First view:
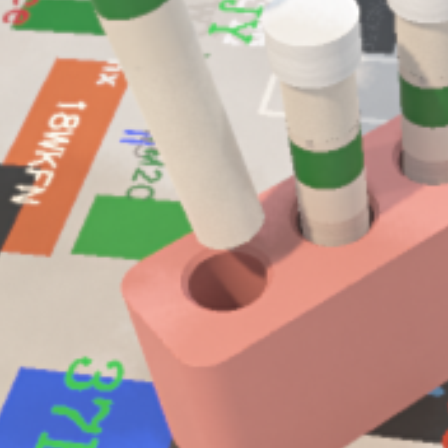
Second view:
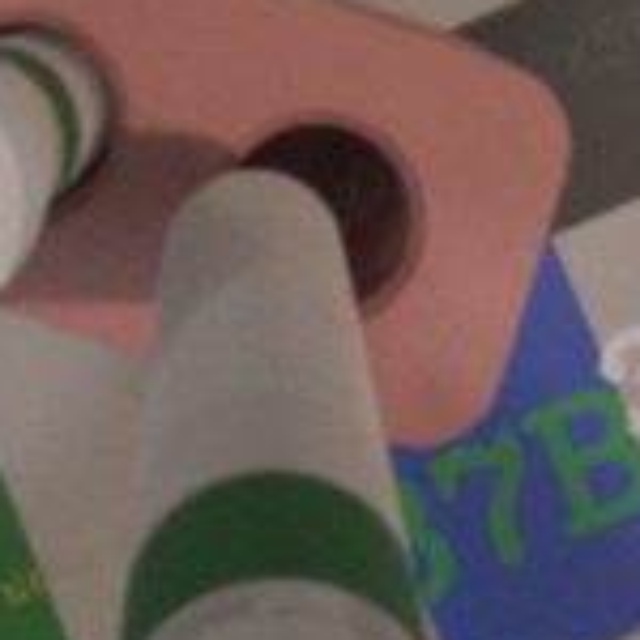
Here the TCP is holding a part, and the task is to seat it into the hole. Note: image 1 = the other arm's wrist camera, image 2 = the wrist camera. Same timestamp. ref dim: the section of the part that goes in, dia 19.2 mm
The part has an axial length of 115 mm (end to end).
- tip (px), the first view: (230, 226)
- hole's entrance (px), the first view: (226, 276)
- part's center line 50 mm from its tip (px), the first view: (165, 66)
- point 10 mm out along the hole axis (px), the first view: (220, 250)
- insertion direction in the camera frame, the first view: [0.07, 0.54, 0.84]
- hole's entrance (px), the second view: (316, 221)
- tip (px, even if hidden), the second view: (252, 254)
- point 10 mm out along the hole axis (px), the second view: (317, 236)
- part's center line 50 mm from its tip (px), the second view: (264, 475)
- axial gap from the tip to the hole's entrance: 12 mm
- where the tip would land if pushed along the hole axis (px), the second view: (255, 234)
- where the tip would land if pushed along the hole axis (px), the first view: (238, 258)

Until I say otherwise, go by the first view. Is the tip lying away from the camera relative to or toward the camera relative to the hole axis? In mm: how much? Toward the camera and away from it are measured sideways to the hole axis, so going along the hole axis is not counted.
away, 6 mm

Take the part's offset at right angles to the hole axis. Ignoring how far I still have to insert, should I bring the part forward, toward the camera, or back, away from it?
I should bring it forward.

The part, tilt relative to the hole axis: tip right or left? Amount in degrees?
right, 7.7 degrees

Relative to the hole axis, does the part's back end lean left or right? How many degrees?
left, 7.7 degrees

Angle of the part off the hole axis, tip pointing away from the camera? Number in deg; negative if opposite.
-4.5

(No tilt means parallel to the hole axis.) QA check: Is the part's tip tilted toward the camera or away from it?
The tip is tilted 4.5° toward the camera.

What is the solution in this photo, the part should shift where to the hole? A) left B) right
A

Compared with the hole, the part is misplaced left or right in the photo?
Right

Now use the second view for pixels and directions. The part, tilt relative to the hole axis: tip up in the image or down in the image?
up

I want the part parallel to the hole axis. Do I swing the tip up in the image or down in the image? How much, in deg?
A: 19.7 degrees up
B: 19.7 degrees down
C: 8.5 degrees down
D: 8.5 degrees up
C
